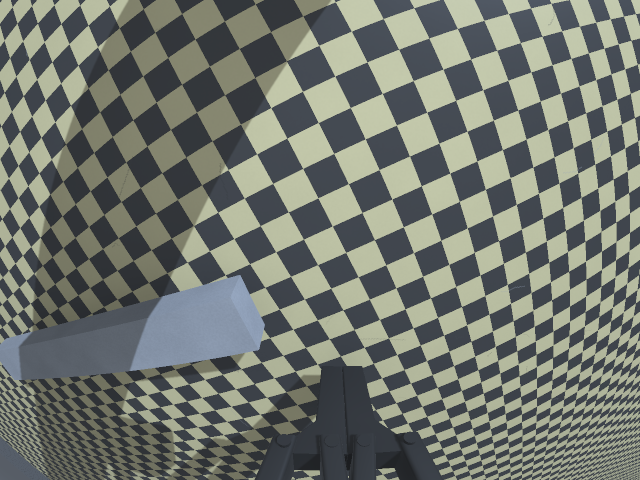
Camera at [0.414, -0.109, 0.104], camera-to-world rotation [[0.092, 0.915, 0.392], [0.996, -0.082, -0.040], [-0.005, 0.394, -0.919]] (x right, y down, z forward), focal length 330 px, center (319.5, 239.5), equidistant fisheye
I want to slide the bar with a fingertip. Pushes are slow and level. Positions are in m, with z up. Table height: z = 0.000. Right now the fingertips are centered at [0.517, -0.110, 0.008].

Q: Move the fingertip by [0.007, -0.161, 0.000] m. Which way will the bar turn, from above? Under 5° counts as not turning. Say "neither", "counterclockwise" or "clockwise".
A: neither

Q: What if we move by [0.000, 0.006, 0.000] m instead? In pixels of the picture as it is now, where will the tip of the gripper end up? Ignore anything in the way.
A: [355, 375]

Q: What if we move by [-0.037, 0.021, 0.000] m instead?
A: [396, 298]

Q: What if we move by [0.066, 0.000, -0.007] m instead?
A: [346, 443]

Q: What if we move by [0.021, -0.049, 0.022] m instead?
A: [230, 446]
